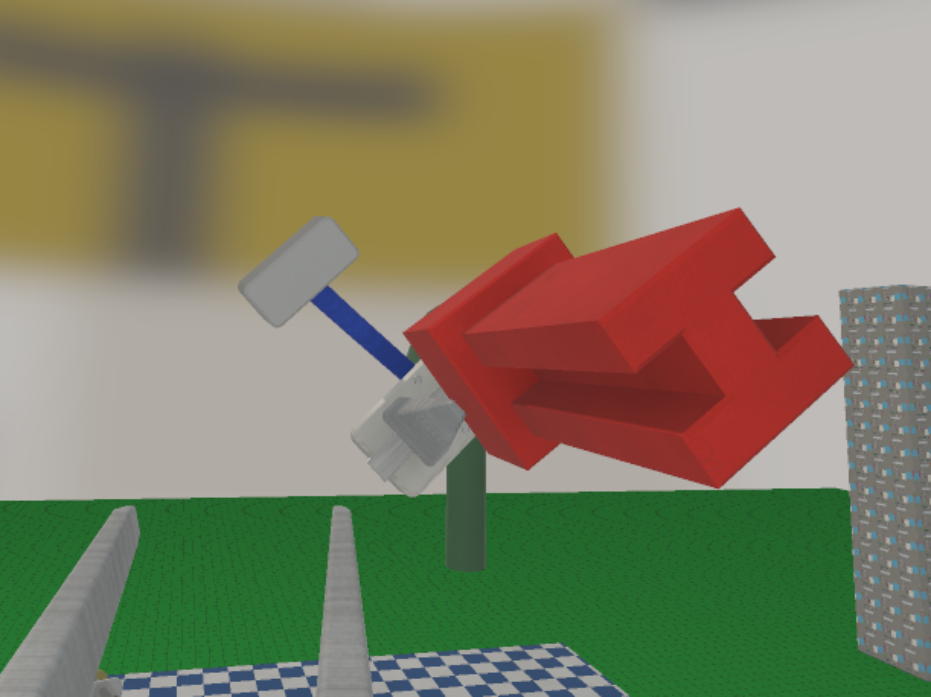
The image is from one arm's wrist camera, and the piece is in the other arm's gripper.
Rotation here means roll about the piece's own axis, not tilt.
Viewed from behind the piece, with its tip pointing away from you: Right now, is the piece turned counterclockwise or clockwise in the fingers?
counterclockwise
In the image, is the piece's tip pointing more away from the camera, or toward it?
toward
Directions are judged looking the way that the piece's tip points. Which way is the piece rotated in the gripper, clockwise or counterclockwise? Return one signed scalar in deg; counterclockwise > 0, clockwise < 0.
+7
